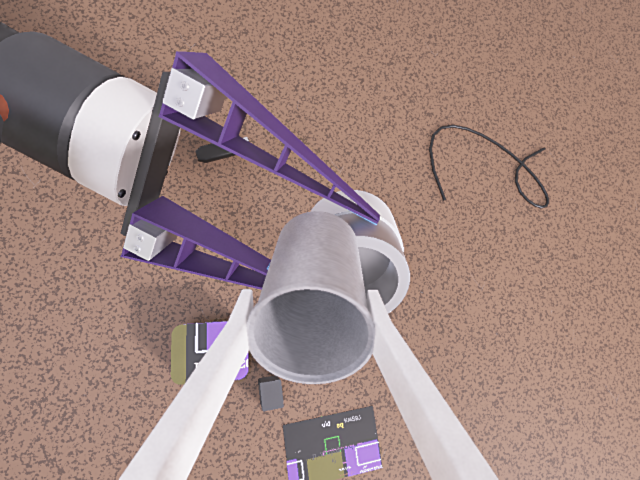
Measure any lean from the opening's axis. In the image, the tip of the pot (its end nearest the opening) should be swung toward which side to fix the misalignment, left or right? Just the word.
left
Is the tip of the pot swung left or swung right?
It's swung right.
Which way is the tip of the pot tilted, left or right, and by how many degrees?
Right, 2 degrees
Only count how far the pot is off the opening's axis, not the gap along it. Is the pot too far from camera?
No
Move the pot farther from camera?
Yes
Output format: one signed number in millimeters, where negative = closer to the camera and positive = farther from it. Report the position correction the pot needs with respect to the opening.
24
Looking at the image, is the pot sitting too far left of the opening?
Yes
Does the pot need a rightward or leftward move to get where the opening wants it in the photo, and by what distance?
Rightward, 19 mm
